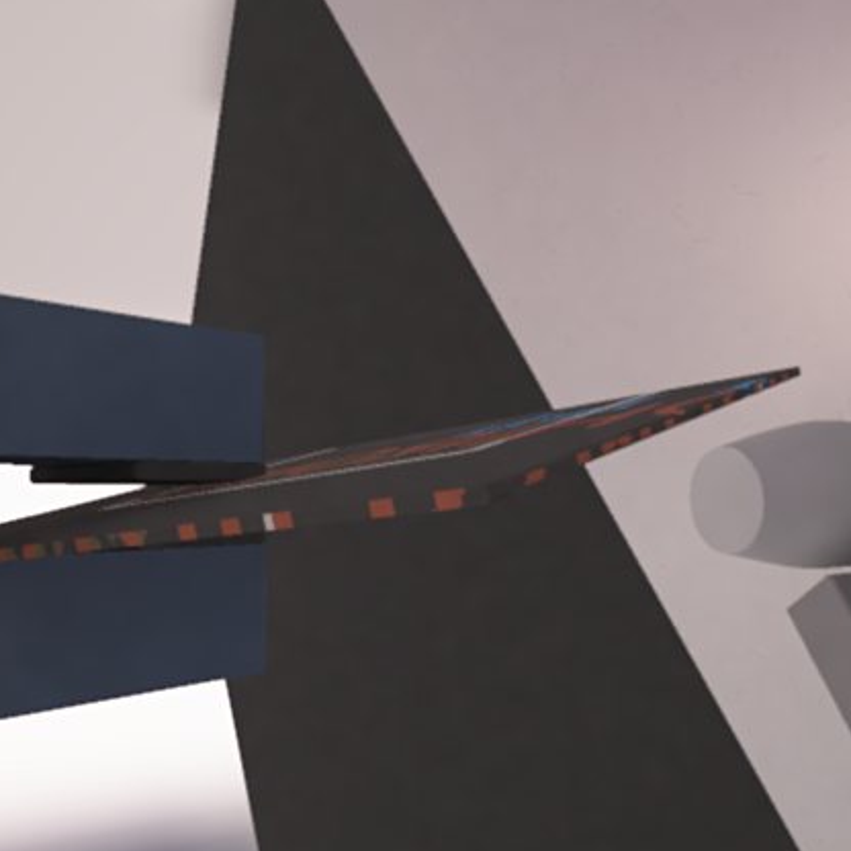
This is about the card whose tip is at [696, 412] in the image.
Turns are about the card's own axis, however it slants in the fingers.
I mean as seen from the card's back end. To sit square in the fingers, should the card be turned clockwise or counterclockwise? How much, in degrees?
counterclockwise, 12°
